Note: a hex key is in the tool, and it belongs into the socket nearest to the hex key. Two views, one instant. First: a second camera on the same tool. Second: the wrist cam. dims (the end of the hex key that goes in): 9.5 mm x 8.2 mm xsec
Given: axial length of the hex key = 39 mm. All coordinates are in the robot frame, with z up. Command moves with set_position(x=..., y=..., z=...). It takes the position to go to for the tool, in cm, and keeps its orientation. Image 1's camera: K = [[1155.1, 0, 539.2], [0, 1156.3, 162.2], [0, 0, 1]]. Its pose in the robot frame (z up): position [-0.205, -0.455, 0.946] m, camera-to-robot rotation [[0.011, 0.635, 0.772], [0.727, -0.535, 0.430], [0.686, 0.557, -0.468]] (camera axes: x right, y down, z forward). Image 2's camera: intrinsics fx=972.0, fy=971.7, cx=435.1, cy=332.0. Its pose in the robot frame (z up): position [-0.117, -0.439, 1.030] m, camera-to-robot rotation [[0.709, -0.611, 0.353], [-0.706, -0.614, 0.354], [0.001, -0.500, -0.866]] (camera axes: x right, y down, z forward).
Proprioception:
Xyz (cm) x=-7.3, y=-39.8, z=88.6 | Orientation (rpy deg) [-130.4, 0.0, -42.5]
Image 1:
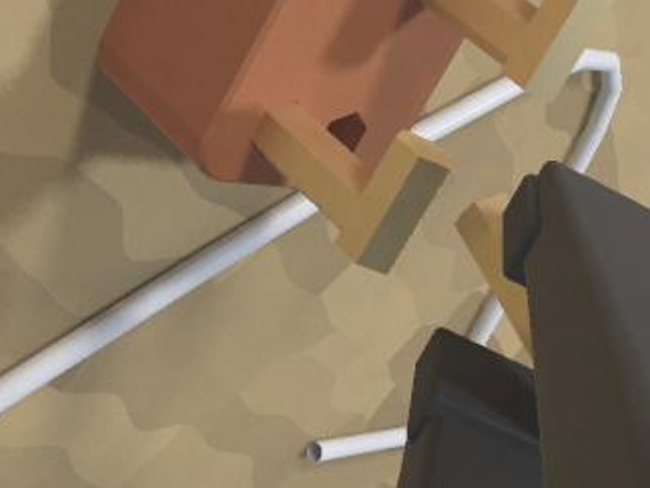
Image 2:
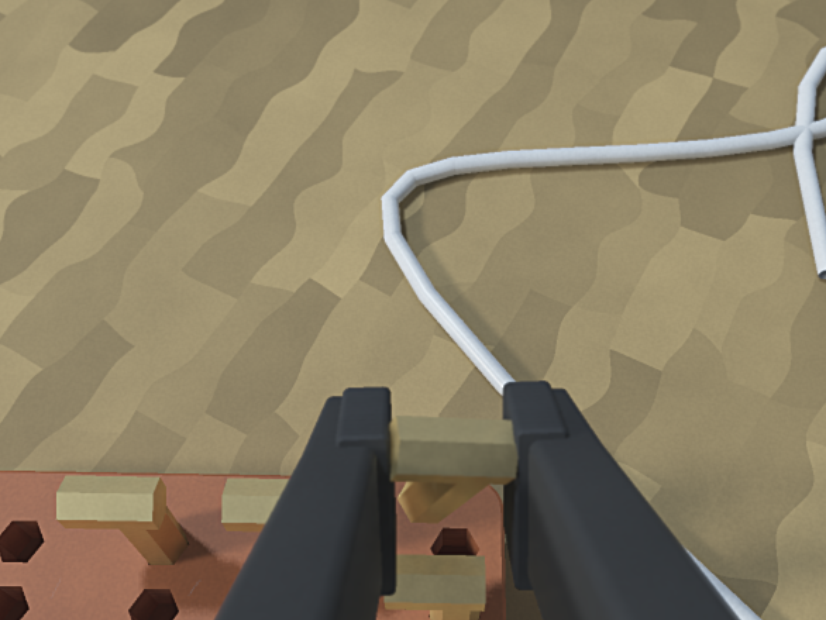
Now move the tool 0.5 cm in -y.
set_position(x=-7.3, y=-40.3, z=88.6)
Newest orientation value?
[-130.4, 0.0, -42.5]
